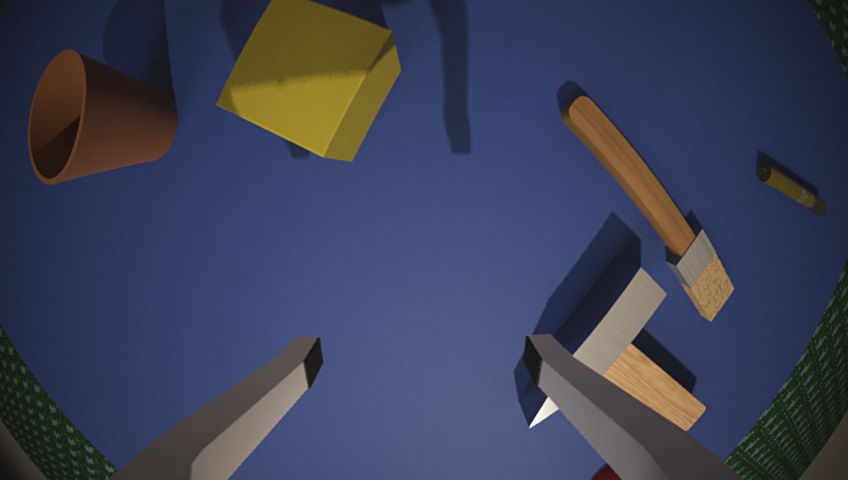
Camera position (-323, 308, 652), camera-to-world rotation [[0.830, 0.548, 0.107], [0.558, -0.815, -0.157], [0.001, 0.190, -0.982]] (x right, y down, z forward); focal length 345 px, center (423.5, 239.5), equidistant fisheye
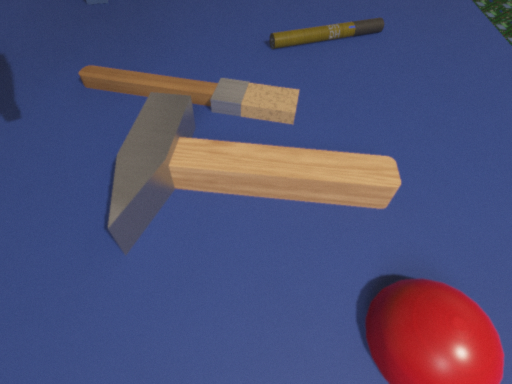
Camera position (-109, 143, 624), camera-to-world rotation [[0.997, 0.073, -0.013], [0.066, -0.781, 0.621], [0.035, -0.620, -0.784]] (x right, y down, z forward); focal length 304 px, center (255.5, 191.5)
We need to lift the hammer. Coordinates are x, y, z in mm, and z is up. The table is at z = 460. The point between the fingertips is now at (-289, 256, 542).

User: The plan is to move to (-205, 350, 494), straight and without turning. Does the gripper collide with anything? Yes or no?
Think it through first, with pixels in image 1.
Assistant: Path of the gripper's tip: (422, 352) to (646, 240)
Height above the table: 82 mm to 34 mm
Nothing is in the way.
Answer: No

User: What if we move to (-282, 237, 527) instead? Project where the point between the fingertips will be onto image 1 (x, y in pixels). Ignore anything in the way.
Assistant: (412, 374)

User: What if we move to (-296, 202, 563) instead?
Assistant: (325, 465)
